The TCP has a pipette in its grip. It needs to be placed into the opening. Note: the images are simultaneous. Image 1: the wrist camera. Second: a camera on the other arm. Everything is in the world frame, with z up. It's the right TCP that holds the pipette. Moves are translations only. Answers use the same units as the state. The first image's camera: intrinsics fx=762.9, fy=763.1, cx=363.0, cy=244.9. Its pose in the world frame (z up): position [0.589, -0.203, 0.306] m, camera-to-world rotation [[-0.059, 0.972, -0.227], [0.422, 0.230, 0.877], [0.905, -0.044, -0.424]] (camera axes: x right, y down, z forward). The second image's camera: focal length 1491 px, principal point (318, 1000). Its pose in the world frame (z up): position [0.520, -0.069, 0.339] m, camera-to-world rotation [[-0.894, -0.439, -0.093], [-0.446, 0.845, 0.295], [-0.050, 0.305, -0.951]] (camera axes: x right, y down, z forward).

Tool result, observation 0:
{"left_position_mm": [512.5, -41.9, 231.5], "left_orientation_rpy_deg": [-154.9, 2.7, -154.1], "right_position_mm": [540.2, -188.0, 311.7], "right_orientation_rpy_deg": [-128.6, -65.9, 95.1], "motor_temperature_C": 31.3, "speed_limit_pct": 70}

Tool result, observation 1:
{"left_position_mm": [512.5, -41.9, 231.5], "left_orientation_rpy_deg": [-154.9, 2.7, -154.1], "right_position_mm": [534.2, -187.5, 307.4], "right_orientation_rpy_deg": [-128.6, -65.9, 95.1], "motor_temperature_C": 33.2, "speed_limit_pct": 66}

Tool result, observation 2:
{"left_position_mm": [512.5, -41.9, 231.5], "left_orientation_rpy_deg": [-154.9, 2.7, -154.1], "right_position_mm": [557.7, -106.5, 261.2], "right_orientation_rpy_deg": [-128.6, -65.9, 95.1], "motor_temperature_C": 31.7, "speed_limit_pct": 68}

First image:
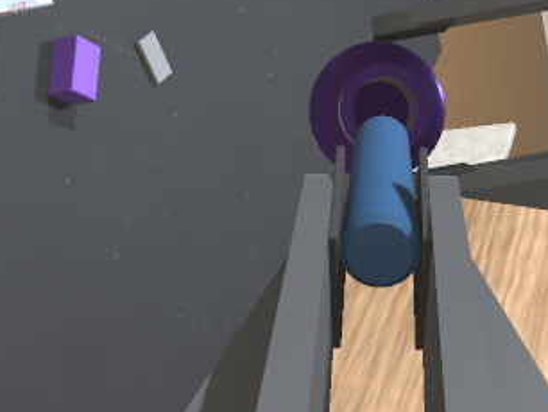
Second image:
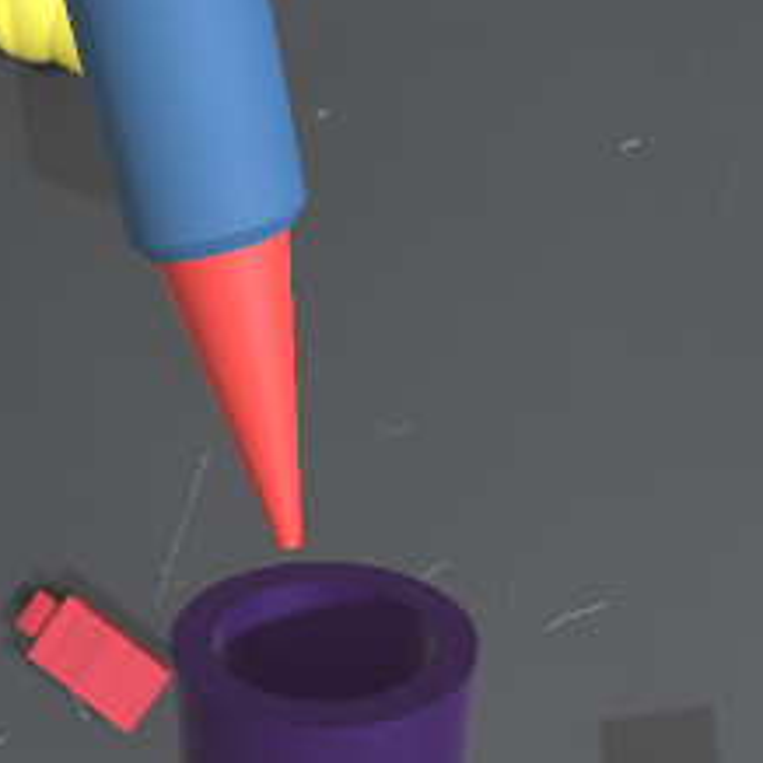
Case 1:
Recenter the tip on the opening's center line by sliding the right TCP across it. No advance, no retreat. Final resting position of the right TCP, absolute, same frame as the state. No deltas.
[555.3, -106.9, 262.5]
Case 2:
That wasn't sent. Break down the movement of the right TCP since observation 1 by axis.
[23.5, 81.0, -46.2]
